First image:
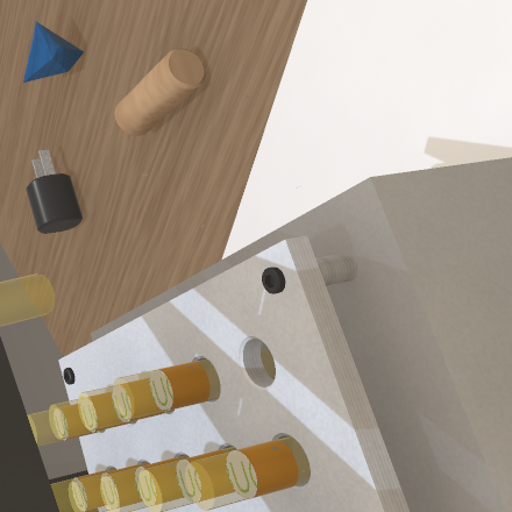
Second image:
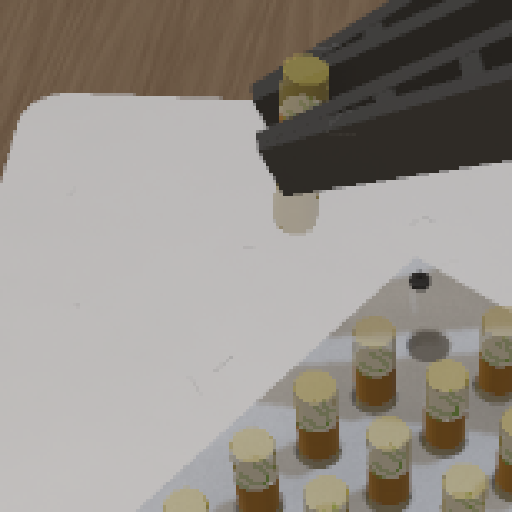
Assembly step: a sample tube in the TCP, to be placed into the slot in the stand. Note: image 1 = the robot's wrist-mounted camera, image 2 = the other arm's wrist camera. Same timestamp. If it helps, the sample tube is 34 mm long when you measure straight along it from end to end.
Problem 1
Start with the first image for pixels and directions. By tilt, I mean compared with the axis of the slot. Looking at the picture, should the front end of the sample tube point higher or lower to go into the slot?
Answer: lower

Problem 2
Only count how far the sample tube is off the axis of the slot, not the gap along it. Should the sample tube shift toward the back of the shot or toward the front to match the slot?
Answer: Toward the front

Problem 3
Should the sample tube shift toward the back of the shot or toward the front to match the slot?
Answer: Toward the front

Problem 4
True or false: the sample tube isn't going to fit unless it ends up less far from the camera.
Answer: True

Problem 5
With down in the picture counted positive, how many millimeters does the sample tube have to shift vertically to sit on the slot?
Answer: 20.0 mm

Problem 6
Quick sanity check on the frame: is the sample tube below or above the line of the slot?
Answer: Above

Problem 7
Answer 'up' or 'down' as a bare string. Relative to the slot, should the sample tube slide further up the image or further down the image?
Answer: down

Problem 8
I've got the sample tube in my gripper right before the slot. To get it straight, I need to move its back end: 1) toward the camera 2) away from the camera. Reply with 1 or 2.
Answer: 2

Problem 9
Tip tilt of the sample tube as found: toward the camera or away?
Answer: As found, the tip is tilted 5° away from the camera.

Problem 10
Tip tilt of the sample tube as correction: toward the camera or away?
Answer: As correction, the tip should be tilted 5° toward the camera.
